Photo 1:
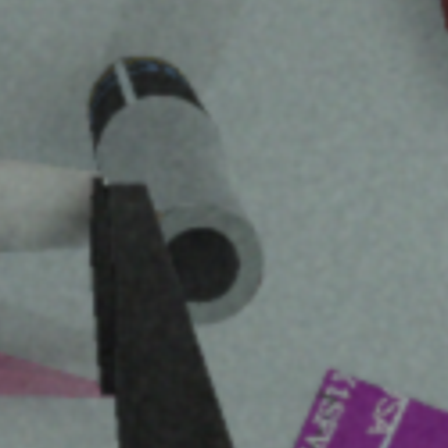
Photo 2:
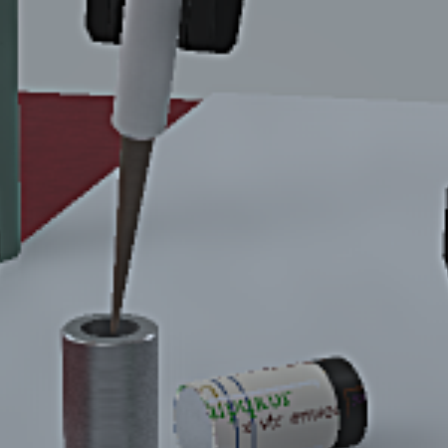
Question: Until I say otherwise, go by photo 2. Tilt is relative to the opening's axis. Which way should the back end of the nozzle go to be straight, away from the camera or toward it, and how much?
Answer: Away from the camera, 20 degrees.
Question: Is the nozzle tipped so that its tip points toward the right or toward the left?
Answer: Its tip points toward the left.
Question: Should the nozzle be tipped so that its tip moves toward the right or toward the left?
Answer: Its tip should move toward the right.
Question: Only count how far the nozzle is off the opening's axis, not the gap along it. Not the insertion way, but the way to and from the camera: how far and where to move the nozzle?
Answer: 9.5 mm farther from the camera
